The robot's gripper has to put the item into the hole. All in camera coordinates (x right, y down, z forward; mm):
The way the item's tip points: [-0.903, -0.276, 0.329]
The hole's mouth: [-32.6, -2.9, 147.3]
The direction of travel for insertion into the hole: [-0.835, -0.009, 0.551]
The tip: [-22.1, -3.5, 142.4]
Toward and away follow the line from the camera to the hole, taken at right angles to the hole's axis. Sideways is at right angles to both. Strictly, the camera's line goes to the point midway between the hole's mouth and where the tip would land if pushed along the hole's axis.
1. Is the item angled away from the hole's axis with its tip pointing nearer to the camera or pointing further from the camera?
nearer
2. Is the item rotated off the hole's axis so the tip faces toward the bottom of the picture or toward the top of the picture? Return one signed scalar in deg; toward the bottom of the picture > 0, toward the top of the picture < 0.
-16
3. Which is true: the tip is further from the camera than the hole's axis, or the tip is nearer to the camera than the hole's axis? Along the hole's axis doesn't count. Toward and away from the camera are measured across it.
further
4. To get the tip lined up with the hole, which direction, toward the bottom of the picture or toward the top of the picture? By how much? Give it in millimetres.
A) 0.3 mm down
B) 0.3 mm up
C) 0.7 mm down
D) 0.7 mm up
C
